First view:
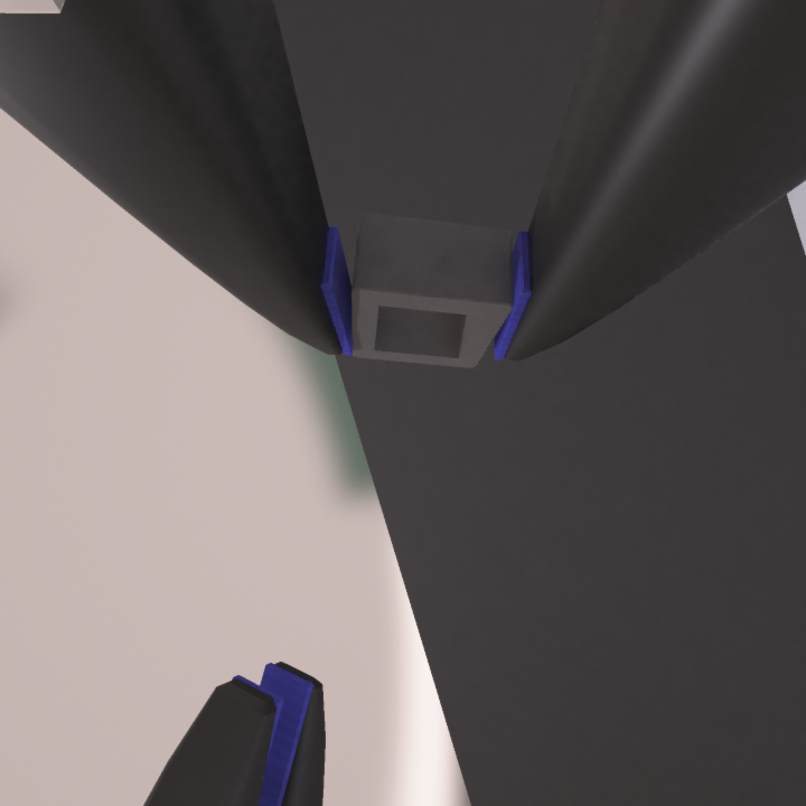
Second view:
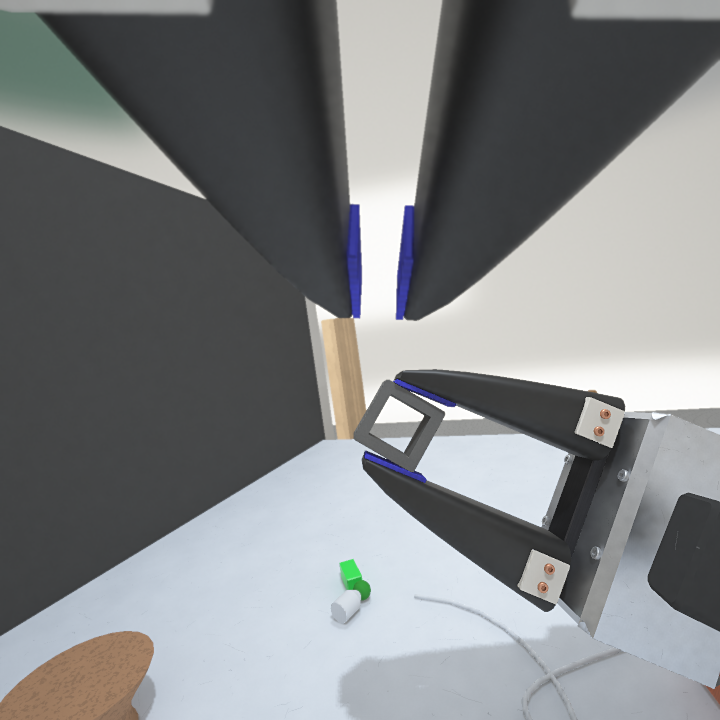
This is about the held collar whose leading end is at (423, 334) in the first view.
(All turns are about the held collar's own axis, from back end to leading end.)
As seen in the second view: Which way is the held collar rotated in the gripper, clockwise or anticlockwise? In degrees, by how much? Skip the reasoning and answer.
7 degrees clockwise

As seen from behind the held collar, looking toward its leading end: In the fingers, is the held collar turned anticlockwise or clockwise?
Anticlockwise
